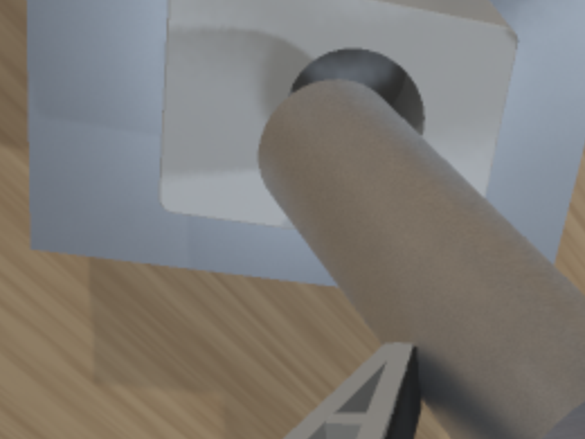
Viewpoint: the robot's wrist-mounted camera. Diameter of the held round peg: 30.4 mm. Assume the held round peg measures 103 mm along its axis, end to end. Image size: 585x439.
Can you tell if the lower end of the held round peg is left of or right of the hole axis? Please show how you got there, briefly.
Tip at [330, 150], hole at [356, 118]
Gap along the axis ≈ 23.8 mm
Pushed straight in, it lands at [327, 117]
Its miss has a component of 28.2 px left
Scale that way ≈ 4.47 px/mm
Offset = 28.2 / 4.47 = 6.3 mm
Final answer: Left
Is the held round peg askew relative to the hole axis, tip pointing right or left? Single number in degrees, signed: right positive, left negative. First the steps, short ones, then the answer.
Tip at [330, 150]
50 mm back along its center line: [438, 274]
If it were straight, that would be at [337, 247]
The difference has a component of 98.8 px right
At about 5.95 px/mm, that's 98.8 / 5.95 = 16.6 mm
Its back end leans asin(16.6 / 50) = 19° that way, so its tip points left
Final answer: -19
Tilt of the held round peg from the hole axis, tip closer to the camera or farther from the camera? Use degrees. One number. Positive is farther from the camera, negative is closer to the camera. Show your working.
Tip at [330, 150]
50 mm back along its center line: [438, 274]
If it were straight, that would be at [337, 247]
The difference has a component of 45.0 px farther from the camera
At about 5.43 px/mm, that's 45.0 / 5.43 = 8.3 mm
Its back end leans asin(8.3 / 50) = 10° that way, so its tip points closer to the camera
Final answer: -10
